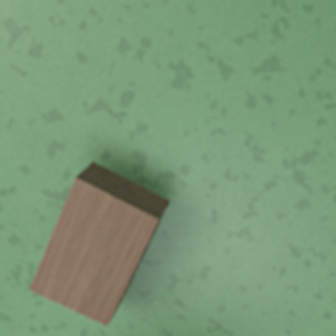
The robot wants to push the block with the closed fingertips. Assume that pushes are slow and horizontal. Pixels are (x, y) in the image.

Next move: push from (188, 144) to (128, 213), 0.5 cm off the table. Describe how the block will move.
It slides along with almost no turn.
